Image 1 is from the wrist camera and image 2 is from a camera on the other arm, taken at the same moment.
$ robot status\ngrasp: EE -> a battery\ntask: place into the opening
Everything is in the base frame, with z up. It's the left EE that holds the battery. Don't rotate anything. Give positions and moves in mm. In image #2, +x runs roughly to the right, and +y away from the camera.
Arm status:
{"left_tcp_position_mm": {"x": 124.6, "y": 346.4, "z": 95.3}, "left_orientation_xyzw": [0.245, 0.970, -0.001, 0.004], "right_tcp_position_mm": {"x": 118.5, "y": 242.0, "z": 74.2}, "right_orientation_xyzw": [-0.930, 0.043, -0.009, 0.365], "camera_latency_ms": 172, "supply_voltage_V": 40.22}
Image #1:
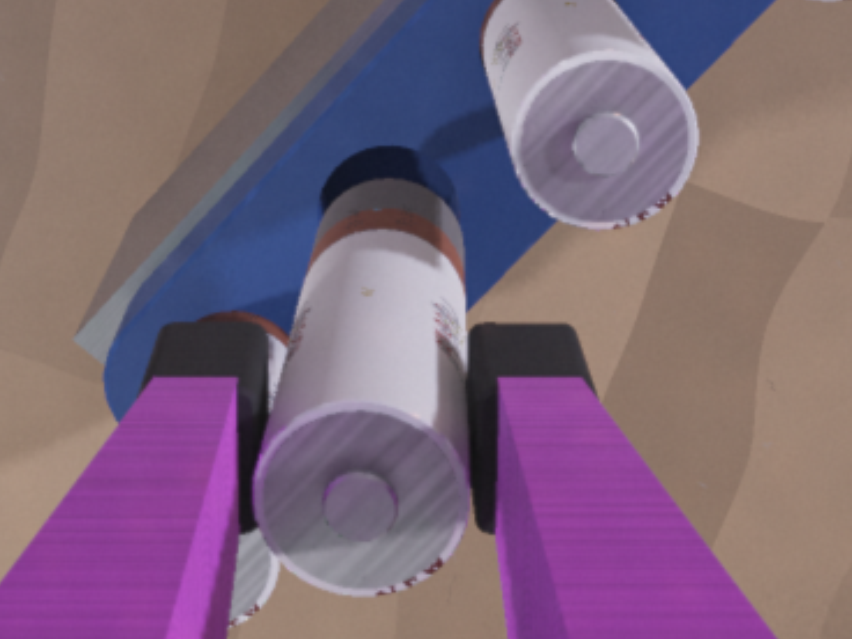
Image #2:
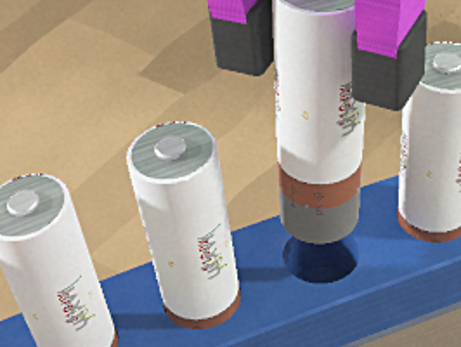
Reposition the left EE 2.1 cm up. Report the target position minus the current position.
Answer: {"x": 0.0, "y": 0.0, "z": 21.0}
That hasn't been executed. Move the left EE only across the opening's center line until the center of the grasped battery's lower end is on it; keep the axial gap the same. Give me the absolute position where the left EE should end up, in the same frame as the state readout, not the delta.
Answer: {"x": 124.7, "y": 346.5, "z": 95.3}
